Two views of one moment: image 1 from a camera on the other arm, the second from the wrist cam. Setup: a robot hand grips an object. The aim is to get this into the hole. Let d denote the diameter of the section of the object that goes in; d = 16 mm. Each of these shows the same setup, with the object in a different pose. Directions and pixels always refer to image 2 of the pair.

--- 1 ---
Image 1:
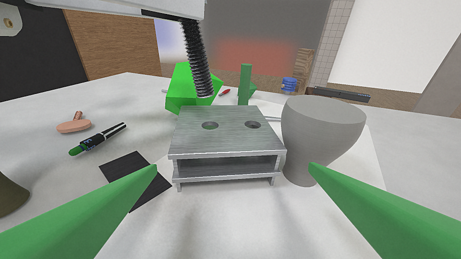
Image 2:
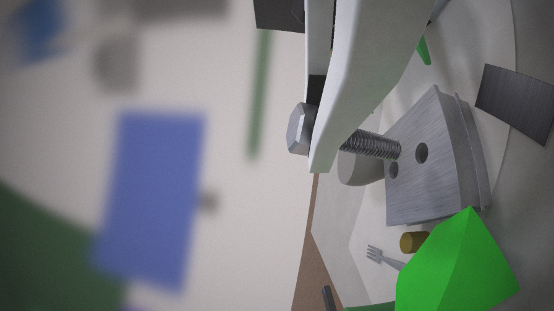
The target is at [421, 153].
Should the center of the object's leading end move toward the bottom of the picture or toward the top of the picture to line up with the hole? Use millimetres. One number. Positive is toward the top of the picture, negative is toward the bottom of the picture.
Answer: 1

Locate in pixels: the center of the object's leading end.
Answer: [394, 150]

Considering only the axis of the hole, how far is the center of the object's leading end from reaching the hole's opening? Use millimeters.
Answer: 28 mm

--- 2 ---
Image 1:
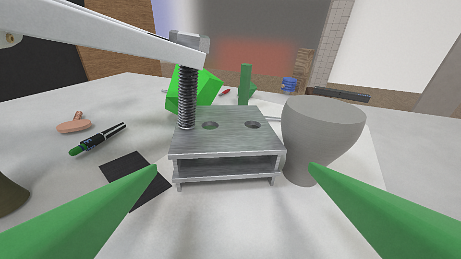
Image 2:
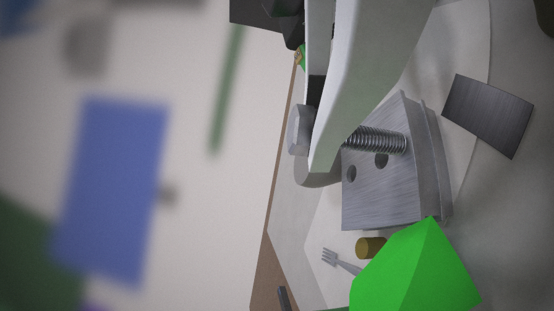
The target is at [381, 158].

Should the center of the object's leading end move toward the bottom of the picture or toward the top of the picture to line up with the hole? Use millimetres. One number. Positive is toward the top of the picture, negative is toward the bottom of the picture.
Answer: -13

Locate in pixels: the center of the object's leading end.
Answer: [399, 144]

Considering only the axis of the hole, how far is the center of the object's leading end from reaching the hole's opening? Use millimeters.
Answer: 1 mm

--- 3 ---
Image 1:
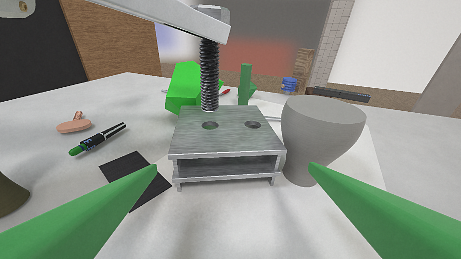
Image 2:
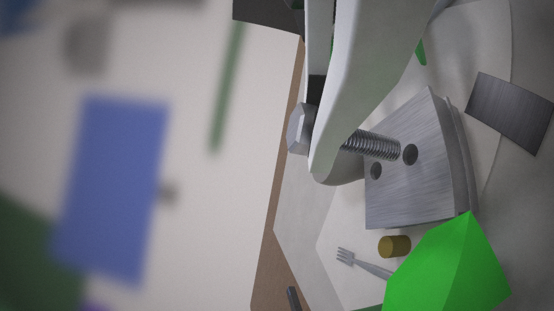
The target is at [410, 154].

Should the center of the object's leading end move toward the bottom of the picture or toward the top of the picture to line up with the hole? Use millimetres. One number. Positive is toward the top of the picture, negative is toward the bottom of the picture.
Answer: 0

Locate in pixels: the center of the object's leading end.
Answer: [394, 150]

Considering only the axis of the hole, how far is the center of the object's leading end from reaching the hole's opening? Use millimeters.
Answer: 16 mm

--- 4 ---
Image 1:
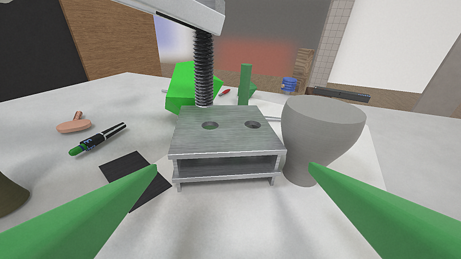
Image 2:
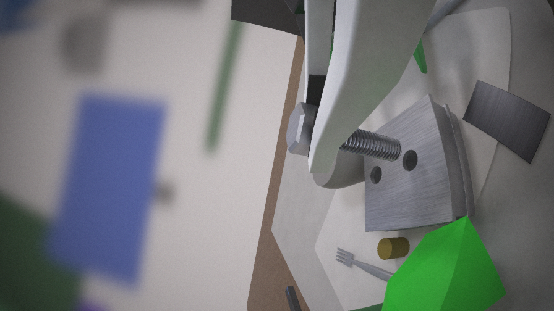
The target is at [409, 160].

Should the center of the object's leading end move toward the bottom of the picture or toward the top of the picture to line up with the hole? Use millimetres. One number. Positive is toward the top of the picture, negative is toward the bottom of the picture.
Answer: -4

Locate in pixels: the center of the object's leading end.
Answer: [394, 150]

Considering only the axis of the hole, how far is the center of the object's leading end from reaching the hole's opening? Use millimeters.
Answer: 22 mm

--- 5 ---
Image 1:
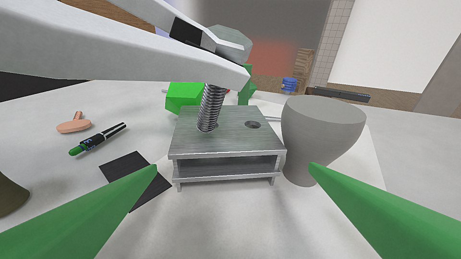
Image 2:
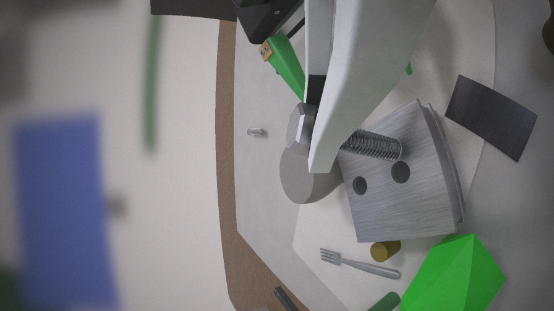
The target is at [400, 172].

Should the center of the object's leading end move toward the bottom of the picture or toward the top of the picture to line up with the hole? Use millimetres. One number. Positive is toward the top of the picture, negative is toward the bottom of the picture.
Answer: -16

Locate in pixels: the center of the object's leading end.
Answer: [394, 150]

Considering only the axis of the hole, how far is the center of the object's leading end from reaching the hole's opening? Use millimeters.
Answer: 7 mm

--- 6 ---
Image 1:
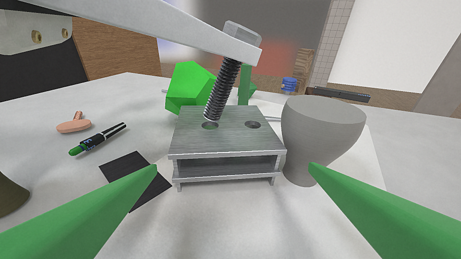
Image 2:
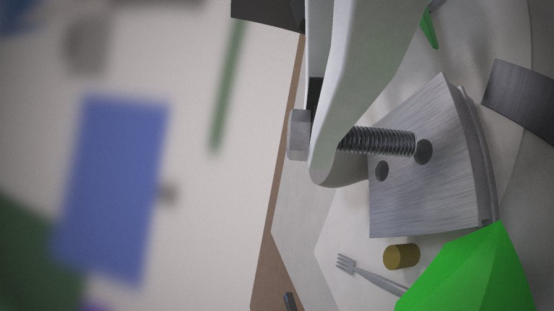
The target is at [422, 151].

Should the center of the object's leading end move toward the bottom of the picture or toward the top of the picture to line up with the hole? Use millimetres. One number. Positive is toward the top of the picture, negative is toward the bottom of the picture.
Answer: -2

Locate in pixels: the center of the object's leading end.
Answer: [411, 144]

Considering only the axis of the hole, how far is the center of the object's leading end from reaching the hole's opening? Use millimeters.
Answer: 10 mm
